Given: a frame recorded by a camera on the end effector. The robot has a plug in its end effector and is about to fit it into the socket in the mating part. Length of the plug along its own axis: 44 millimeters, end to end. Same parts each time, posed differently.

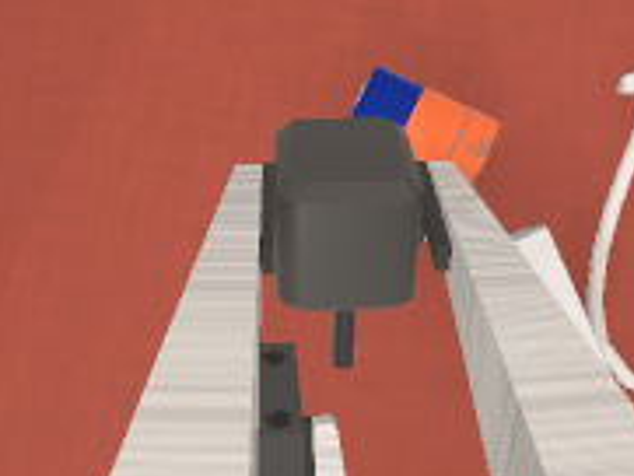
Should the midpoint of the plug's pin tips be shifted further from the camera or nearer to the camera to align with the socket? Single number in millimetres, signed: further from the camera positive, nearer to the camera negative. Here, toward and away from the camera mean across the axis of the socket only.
-11
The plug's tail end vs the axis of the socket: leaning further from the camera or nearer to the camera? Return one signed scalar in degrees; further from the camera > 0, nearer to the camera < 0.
0
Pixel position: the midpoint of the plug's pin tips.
[340, 335]
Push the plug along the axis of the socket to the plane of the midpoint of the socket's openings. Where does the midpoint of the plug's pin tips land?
[340, 353]
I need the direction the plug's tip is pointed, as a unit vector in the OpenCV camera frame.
[-0.01, 0.91, 0.41]
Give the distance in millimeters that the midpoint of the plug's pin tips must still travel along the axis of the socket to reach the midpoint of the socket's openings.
5 mm

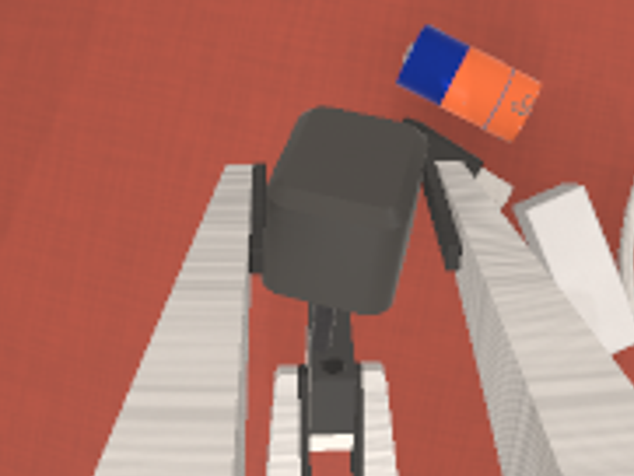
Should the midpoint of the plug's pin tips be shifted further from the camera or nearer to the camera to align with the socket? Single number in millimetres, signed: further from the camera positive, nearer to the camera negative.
0
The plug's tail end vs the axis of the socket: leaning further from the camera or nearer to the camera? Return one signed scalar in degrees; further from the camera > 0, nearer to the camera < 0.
-7
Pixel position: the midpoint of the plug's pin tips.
[331, 313]
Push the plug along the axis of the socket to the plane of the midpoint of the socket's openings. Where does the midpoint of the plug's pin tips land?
[330, 334]
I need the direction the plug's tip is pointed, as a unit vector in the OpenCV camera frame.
[-0.08, 0.82, 0.57]
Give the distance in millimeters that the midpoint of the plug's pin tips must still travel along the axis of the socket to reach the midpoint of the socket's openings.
6 mm

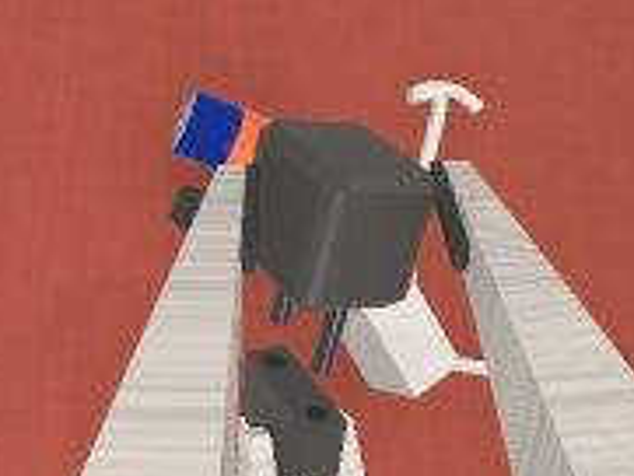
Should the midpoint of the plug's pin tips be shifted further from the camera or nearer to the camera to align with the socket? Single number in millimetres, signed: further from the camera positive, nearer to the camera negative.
0
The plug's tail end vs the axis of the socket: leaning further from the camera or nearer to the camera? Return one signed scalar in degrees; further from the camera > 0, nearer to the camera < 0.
5
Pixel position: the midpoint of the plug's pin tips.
[298, 345]
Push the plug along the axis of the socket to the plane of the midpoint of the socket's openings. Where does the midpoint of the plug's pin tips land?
[293, 384]
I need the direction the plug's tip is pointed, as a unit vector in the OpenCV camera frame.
[-0.22, 0.94, 0.26]
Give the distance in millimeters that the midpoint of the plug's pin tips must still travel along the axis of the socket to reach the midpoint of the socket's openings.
10 mm

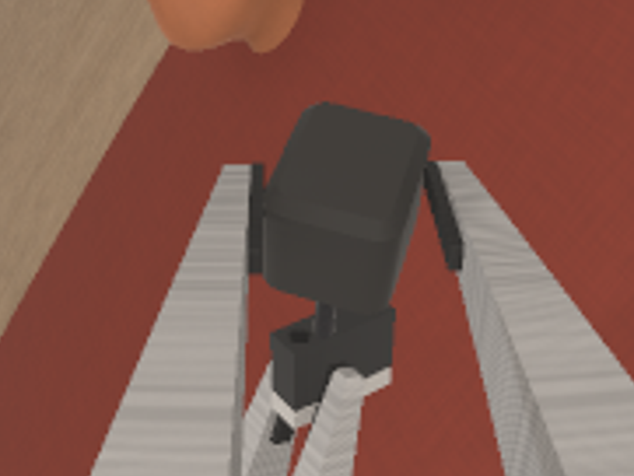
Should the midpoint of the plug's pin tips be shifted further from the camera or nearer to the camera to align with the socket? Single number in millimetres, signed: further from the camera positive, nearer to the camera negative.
2
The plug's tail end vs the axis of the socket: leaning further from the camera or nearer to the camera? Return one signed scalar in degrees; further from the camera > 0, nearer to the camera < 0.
-18
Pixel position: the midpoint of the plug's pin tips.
[336, 297]
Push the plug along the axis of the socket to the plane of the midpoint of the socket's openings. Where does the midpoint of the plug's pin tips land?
[335, 326]
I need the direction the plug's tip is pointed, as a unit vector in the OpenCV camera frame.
[-0.04, 0.74, 0.67]
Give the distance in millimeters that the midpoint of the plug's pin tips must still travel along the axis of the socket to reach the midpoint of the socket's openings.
8 mm

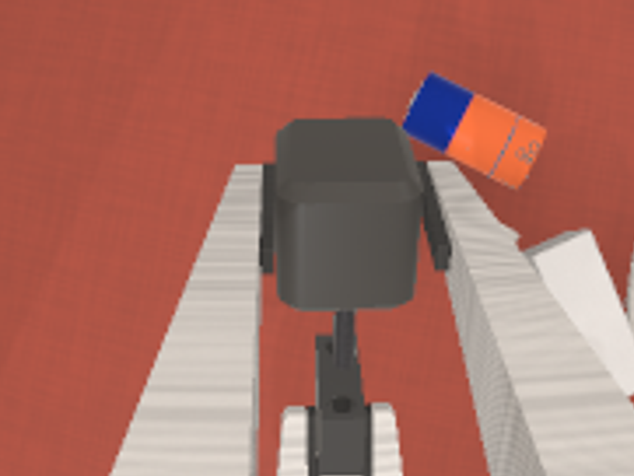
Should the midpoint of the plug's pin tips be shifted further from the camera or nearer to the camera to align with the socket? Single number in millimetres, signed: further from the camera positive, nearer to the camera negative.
0
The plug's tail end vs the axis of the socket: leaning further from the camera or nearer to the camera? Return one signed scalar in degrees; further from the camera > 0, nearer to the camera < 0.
0
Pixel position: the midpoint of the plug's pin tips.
[340, 335]
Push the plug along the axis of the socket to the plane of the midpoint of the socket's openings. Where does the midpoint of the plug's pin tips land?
[339, 374]
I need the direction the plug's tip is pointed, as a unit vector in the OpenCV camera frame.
[-0.01, 0.91, 0.41]
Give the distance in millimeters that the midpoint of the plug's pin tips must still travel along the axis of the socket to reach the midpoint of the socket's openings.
11 mm
